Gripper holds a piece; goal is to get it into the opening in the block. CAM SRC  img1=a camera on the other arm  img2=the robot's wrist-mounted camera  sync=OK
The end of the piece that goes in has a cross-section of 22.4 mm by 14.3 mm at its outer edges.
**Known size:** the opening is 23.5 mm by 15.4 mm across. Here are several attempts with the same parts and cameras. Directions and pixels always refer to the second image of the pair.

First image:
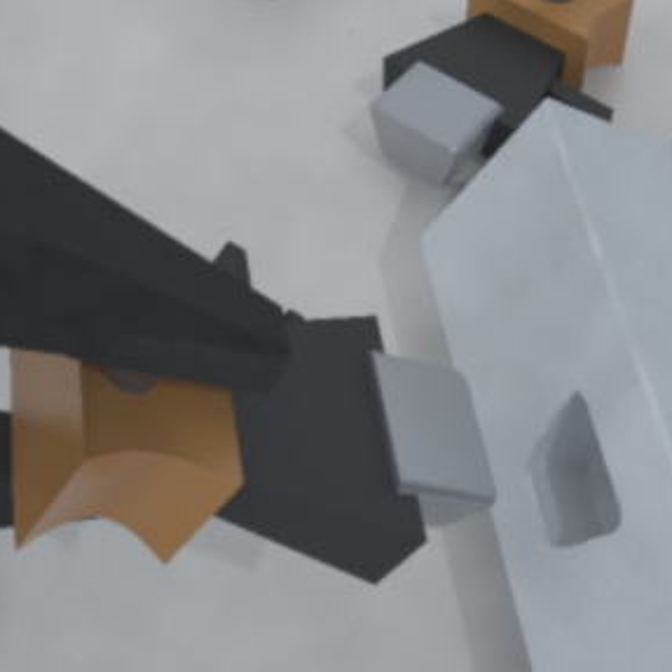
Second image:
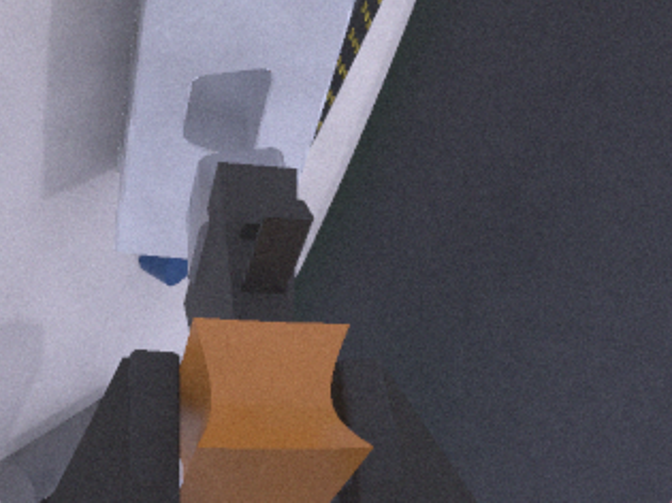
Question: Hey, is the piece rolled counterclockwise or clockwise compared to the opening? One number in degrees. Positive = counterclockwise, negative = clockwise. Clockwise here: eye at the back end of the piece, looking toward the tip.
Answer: 0.0

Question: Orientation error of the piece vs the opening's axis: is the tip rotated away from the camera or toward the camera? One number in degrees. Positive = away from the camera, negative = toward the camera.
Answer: 0.0

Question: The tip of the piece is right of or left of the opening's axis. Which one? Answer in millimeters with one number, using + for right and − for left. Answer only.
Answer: 0.0
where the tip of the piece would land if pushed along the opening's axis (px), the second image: (224, 114)

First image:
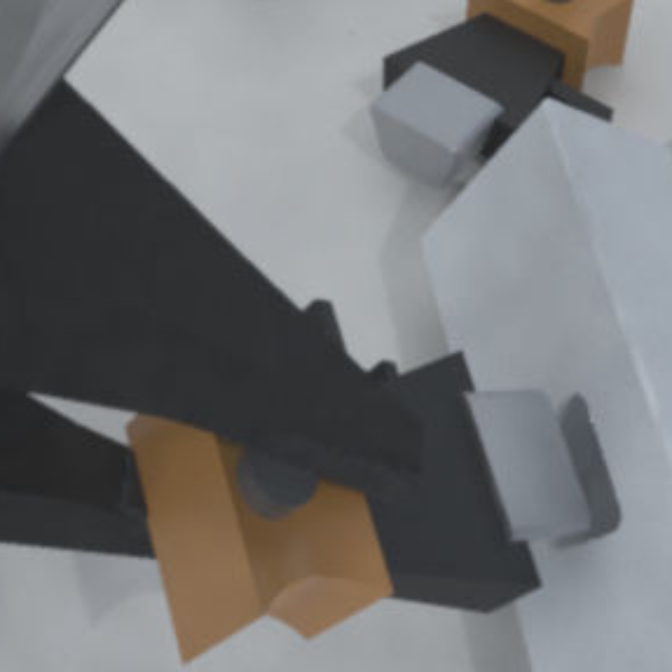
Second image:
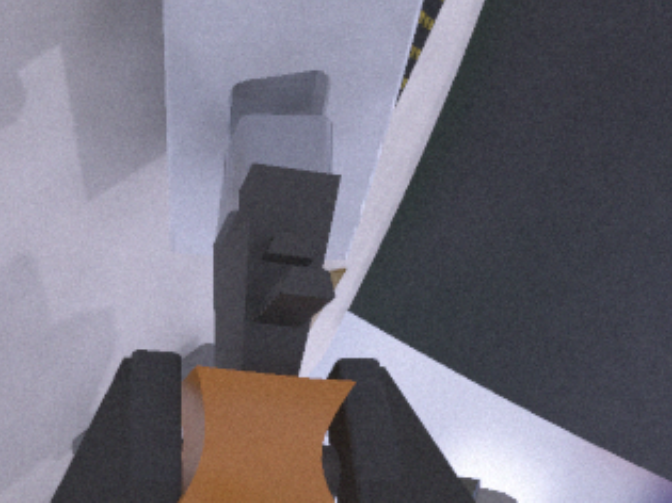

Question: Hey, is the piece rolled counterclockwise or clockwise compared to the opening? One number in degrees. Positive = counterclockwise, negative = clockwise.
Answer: -8.1

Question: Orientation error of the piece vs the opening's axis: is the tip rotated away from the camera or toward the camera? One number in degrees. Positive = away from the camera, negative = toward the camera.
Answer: -12.3

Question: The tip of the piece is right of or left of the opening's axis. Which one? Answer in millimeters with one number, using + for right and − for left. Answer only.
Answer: -0.2
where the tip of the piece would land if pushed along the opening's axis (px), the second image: (274, 118)
